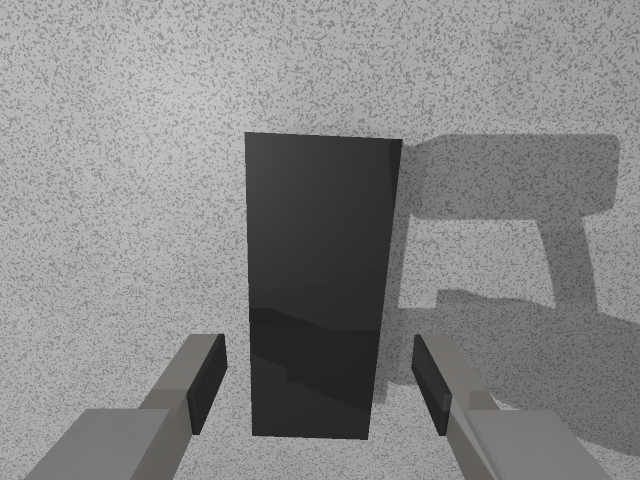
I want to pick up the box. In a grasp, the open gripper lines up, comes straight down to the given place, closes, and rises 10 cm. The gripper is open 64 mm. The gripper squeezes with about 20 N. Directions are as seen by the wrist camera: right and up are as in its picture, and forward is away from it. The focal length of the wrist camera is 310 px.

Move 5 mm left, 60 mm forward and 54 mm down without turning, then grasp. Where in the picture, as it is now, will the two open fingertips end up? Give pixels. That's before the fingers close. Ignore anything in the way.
(251, 411) and (370, 412)

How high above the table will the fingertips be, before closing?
14 mm

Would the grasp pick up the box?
Yes.

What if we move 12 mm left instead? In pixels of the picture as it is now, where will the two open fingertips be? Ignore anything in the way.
(192, 350) and (378, 351)

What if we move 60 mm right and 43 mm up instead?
(400, 224) and (585, 225)
